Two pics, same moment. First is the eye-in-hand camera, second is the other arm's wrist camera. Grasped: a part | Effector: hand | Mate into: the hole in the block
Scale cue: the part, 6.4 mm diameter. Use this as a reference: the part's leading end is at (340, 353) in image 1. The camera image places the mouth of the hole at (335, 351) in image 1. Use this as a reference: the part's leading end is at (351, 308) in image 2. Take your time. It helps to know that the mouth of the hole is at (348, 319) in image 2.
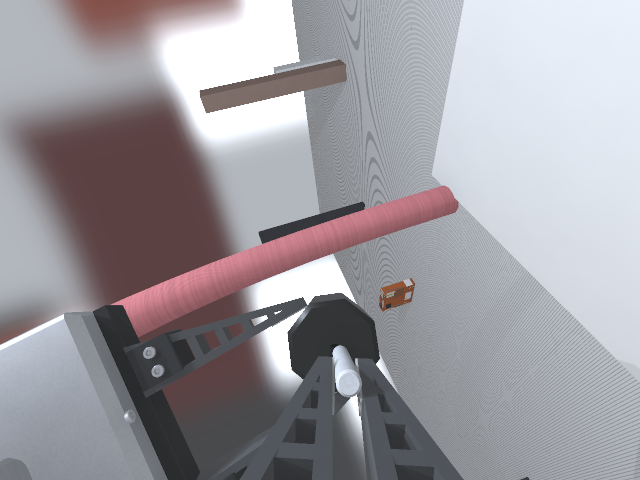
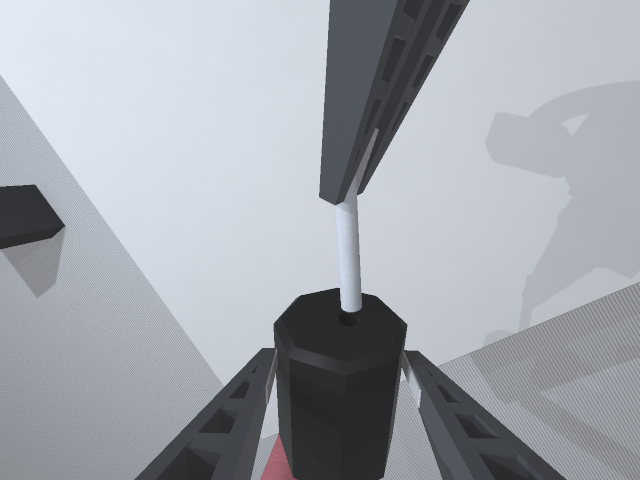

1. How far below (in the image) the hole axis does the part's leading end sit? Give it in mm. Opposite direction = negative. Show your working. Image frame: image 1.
Tip at (340, 353), hole at (335, 351)
Gap along the axis ≈ 2.6 mm
Pushed straight in, it lands at (340, 351)
Its miss has a component of 0.1 px up in the image
Scale that way ≈ 2.44 px/mm
Offset = 0.1 / 2.44 = 0.0 mm
Answer: 0.0
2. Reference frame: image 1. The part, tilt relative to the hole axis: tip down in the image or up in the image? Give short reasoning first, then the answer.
Tip at (340, 353)
50 mm back along its center line: (347, 378)
If it were straight, that would be at (346, 400)
The difference has a component of 22.1 px up in the image
At about 4.0 px/mm, that's 22.1 / 4.0 = 5.5 mm
Its tail end leans asin(5.5 / 50) = 6° that way, so its tip points down in the image
Answer: Down
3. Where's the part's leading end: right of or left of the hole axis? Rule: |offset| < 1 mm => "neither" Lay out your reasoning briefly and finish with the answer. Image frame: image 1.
Tip at (340, 353), hole at (335, 351)
Gap along the axis ≈ 2.6 mm
Pushed straight in, it lands at (340, 351)
Its miss has a component of 5.1 px right
Scale that way ≈ 2.36 px/mm
Offset = 5.1 / 2.36 = 2.2 mm
Answer: Right
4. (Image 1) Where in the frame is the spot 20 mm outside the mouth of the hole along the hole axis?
(335, 365)
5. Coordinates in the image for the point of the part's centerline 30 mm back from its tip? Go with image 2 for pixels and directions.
(346, 213)
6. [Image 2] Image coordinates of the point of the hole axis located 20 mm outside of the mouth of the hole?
(351, 259)
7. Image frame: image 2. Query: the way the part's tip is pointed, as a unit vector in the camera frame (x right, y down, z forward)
[0.08, 0.95, 0.31]
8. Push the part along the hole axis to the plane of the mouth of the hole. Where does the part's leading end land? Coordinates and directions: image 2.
(351, 315)
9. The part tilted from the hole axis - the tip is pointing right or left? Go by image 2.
Right
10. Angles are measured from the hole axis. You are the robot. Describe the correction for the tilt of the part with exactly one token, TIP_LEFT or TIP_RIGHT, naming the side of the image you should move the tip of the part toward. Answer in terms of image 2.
TIP_LEFT
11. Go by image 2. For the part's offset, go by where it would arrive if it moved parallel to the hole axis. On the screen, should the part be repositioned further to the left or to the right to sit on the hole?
It should be repositioned further to the left.
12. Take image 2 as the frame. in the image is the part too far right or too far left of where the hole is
too far right
